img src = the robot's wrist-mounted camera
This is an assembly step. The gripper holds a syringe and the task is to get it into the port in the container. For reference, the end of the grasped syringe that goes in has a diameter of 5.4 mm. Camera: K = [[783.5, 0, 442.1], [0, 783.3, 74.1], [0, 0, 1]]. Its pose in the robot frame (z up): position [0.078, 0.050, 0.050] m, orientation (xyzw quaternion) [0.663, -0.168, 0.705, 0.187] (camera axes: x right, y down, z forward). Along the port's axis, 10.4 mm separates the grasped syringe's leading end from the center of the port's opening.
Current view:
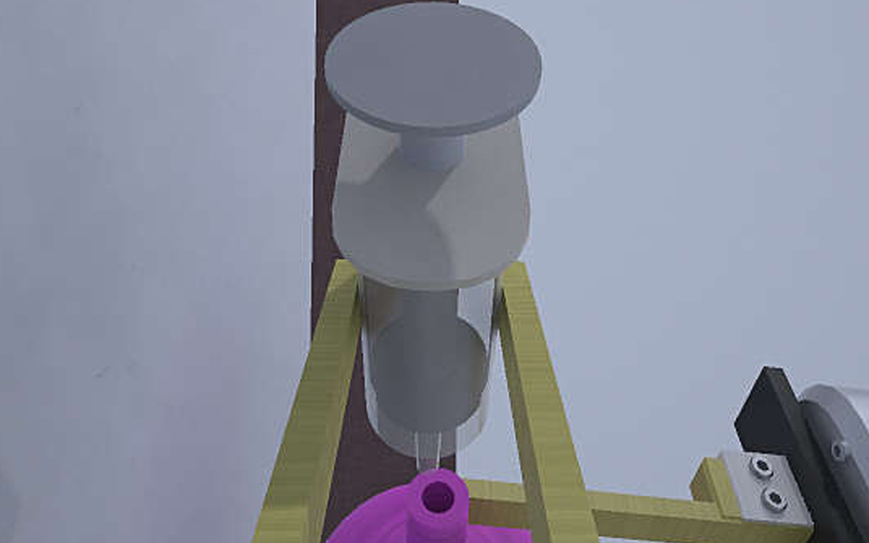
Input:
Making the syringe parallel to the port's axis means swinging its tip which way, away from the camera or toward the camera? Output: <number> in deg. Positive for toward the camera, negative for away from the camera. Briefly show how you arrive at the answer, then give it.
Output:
Tip at [427, 464]
50 mm back along its center line: [430, 302]
If it were straight, that would be at [434, 273]
The difference has a component of 27.3 px toward the camera
At about 4.47 px/mm, that's 27.3 / 4.47 = 6.1 mm
Its tail end leans asin(6.1 / 50) = 7° that way, so its tip points away from the camera
Final answer: 7
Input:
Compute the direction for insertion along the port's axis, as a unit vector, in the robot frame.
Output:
[0.00, -1.00, 0.01]
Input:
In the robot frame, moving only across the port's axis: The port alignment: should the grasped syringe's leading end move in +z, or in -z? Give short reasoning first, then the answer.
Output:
Move right ≈ 2.4 mm, along [-0.08, 0.01, 1.00]
Move away from the camera ≈ 0.0 mm, along [1.00, 0.00, 0.08]
z: 2.4 × 1.0 + 0.0 × 0.08 = 2.4 mm
Final answer: +z
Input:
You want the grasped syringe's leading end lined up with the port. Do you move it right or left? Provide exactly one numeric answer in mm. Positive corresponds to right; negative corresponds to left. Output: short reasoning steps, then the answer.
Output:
Tip at [427, 464], port at [438, 497]
Gap along the axis ≈ 10.4 mm
Pushed straight in, it lands at [426, 496]
Its miss has a component of 11.7 px left
Scale that way ≈ 4.93 px/mm
Offset = 11.7 / 4.93 = 2.4 mm
Final answer: 2.4
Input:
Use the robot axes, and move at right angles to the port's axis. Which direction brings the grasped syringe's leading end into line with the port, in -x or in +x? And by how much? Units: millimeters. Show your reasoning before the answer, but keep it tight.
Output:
Move right ≈ 2.4 mm, along [-0.08, 0.01, 1.00]
Move away from the camera ≈ 0.0 mm, along [1.00, 0.00, 0.08]
x: 2.4 × -0.08 + 0.0 × 1.0 = -0.2 mm
Final answer: -x, 0.2 mm
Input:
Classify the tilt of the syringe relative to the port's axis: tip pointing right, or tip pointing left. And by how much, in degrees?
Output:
0°
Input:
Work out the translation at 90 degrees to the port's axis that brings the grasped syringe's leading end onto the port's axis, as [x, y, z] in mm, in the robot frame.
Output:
[-0.2, 0.0, 2.4]
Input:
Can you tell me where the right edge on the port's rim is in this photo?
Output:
[454, 497]
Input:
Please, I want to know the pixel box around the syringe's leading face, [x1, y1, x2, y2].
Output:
[416, 453, 438, 475]
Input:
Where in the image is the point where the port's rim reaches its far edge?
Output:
[438, 481]
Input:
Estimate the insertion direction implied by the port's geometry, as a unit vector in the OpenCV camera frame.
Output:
[-0.03, 0.87, 0.49]
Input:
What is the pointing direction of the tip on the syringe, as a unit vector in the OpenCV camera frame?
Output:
[-0.02, 0.81, 0.59]
